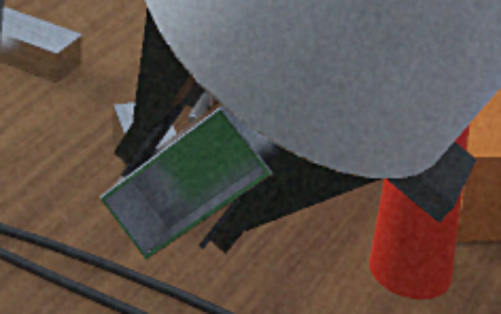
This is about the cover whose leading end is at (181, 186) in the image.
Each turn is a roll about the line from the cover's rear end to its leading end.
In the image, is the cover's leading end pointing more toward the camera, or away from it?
Toward
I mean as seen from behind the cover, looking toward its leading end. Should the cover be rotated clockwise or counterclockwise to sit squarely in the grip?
Clockwise
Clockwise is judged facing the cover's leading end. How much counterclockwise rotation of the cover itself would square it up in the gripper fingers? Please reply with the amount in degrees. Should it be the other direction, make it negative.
14
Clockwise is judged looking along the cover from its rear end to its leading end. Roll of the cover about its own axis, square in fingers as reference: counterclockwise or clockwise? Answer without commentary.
Counterclockwise
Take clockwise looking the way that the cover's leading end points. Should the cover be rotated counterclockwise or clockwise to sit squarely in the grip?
Clockwise
